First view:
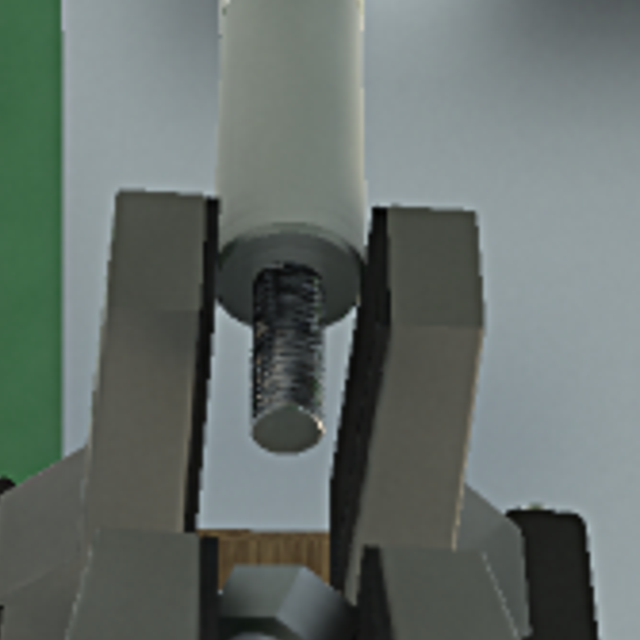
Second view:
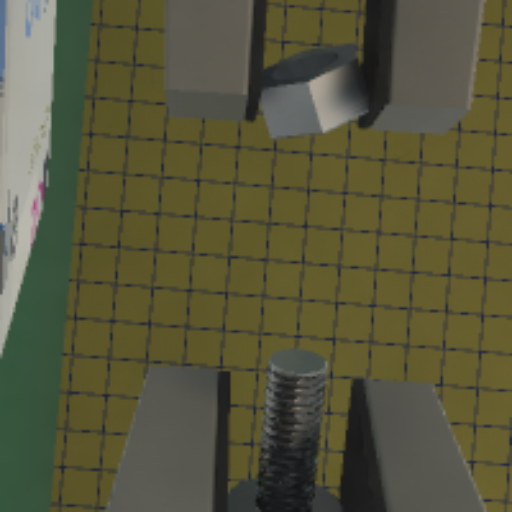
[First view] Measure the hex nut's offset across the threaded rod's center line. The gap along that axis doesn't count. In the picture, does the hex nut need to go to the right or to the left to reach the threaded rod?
It needs to go to the left.

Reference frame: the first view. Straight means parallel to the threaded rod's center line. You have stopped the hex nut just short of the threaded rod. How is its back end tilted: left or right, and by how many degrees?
Left, 21°

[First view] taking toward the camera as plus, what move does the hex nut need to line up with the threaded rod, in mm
-6.4 mm
